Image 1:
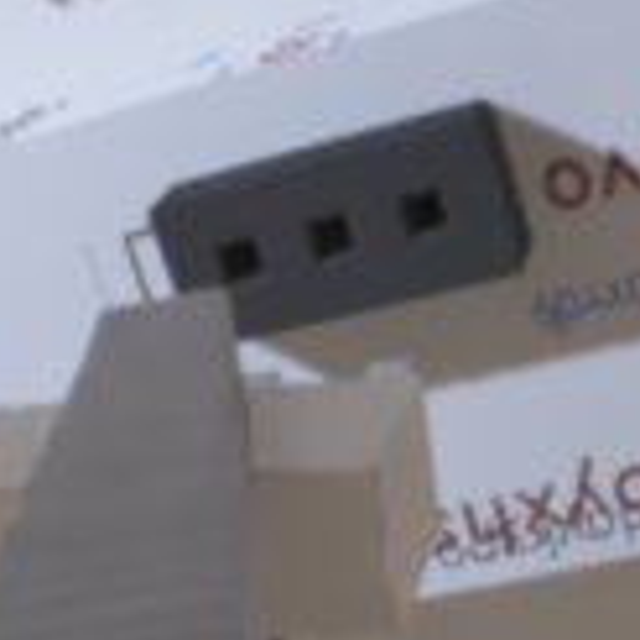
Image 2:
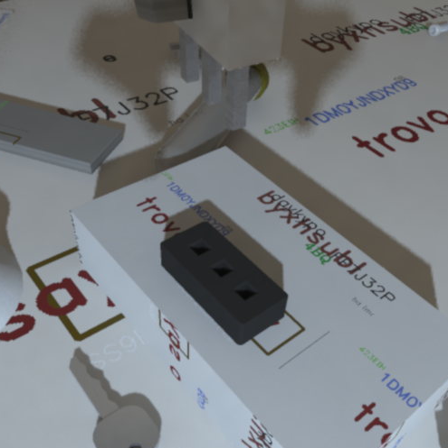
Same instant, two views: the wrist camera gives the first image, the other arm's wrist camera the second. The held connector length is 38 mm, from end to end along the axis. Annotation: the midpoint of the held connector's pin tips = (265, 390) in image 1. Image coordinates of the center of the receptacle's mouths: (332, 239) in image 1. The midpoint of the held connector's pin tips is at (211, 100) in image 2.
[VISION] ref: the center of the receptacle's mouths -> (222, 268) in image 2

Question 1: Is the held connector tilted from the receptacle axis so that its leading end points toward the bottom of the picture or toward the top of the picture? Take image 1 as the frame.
down
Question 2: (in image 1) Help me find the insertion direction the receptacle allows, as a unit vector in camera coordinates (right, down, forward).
[0.26, -0.41, 0.88]
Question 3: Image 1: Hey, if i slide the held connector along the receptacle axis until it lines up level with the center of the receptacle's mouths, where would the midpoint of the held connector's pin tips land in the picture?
(373, 212)
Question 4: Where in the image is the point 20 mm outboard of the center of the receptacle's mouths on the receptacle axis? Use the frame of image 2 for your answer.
(225, 223)
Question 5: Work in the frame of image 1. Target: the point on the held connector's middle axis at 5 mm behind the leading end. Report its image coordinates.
(251, 408)
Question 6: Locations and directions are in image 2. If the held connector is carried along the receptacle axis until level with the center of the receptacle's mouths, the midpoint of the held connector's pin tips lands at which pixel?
(206, 259)
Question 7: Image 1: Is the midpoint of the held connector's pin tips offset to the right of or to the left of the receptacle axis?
right
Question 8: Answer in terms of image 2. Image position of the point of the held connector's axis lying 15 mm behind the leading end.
(211, 44)
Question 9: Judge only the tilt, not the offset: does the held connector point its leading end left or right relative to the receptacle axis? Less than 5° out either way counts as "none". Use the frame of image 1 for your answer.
none
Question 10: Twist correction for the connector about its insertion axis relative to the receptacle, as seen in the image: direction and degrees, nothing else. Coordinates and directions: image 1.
counterclockwise 9°
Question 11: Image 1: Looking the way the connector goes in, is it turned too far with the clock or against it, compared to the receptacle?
With it
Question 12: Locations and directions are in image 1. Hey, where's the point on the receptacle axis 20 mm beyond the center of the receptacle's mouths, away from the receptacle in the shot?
(298, 290)
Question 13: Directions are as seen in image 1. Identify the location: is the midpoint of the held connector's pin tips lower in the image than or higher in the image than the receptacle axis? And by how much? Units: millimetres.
higher, 4 mm
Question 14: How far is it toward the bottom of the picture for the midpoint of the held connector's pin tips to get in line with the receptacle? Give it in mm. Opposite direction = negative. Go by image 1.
4
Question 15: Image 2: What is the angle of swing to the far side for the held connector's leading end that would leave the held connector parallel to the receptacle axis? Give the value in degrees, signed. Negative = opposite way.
-1
